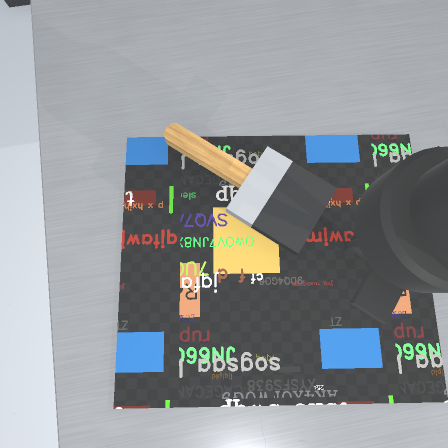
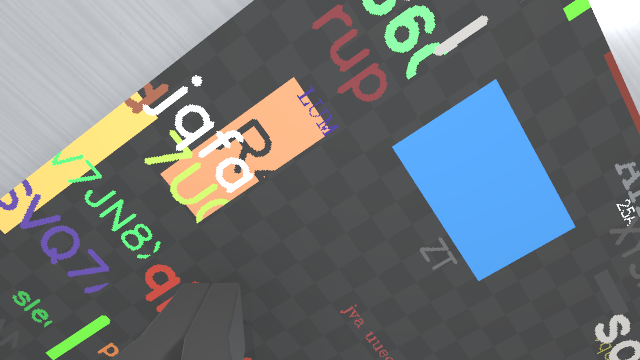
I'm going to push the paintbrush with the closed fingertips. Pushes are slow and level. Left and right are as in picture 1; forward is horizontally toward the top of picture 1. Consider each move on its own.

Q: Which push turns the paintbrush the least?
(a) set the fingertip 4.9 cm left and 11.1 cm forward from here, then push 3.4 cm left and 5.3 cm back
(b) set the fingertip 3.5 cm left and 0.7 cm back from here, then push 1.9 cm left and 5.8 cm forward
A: (a)

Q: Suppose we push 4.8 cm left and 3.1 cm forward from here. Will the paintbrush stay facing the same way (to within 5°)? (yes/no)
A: yes

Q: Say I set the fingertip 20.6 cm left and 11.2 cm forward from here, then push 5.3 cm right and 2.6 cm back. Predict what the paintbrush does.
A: It slides along with almost no turn.

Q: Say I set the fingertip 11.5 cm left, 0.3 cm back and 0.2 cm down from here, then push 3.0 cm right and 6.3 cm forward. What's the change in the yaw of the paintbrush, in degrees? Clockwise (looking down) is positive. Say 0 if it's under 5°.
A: 0

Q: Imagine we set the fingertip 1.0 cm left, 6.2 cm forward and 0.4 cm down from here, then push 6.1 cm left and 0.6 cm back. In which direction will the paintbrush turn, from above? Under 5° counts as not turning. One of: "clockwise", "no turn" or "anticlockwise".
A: clockwise

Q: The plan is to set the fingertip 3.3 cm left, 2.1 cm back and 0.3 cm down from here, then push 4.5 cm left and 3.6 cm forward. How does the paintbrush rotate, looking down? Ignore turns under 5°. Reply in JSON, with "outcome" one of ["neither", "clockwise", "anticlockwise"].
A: {"outcome": "clockwise"}

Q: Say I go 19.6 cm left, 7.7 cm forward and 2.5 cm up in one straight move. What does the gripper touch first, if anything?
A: Nothing

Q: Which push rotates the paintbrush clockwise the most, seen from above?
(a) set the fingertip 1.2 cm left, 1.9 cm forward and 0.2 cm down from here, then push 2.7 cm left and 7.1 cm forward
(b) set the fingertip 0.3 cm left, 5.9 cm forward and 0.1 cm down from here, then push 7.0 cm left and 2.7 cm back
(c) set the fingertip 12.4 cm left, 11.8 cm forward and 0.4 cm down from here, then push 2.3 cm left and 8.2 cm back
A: (b)

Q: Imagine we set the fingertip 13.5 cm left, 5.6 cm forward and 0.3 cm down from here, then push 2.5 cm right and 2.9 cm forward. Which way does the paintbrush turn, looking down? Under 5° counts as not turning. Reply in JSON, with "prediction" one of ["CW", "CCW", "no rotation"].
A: {"prediction": "CW"}

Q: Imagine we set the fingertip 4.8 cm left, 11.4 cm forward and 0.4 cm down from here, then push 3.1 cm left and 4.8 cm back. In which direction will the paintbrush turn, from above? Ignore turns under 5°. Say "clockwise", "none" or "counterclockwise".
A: none
